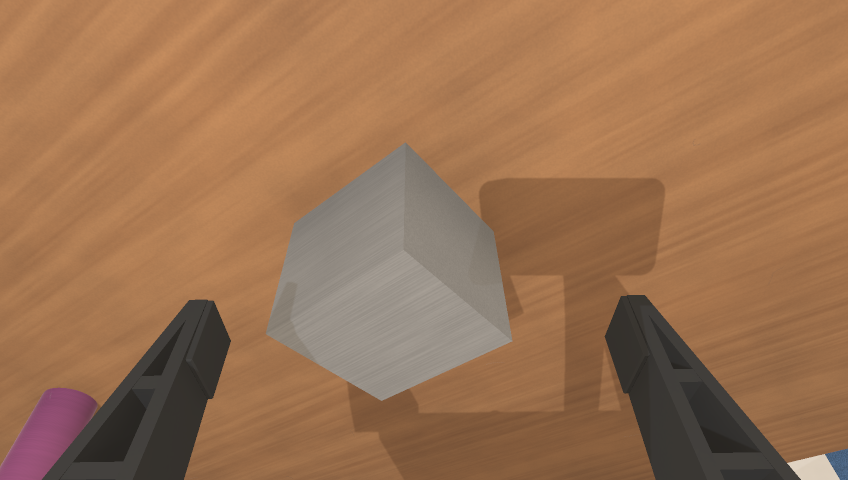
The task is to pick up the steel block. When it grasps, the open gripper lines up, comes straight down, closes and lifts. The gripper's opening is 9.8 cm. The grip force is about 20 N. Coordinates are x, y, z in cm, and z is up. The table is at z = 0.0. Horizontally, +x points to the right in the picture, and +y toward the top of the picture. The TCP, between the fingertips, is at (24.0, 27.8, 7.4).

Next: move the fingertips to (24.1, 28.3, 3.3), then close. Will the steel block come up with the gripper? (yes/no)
no
